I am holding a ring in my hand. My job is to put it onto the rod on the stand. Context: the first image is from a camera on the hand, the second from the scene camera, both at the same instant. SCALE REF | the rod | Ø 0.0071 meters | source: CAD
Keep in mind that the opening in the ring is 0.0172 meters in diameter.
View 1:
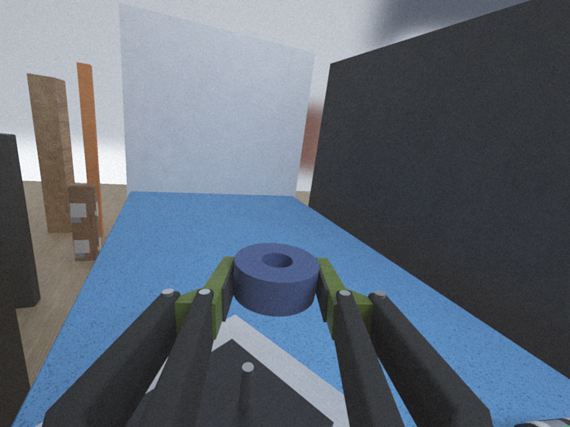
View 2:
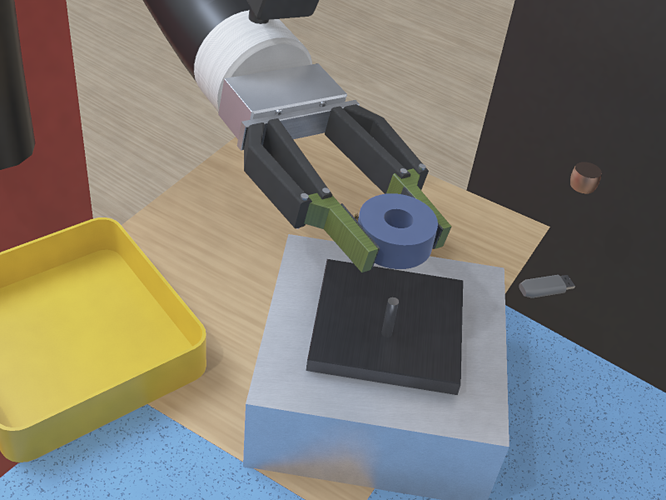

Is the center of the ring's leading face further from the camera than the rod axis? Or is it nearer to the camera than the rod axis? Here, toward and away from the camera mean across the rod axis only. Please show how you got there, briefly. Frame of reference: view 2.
View 2: leading end at (393, 242), rod at (393, 301)
View 1: leading end at (273, 290), rod at (247, 366)
Let g be the gap along the axis, d the offset away from view 2's camera, and s the offset to the right in view 2
s ≈ -6.9 mm
In view 2 it looks 33.8 mm out along the axis: 0.7 g + 0.71 d + 0.01 s = 33.8
In view 1 it looks 38.1 mm out along the axis: 0.69 g - 0.51 d + 0.51 s = 38.1
Solving: g = 55.3 mm, d = -6.8 mm
=> nearer

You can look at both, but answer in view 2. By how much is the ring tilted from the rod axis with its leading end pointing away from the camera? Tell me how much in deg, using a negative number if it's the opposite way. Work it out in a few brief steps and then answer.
If it were straight, the ring would be seen about 49° from end-on
It's seen about 49° from end-on
Its upper end leans 49 - 49 = 0°
=> 0
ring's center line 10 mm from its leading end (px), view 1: (275, 274)
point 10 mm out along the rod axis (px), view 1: (249, 353)
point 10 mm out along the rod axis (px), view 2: (395, 290)
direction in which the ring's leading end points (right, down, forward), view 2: [-0.11, 0.74, 0.67]
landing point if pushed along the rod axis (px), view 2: (381, 306)
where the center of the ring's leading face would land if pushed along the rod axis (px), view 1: (263, 367)

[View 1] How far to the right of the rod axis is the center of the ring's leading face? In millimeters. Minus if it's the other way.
9.8

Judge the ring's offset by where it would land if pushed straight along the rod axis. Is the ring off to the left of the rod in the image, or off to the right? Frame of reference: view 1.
It's off to the right.
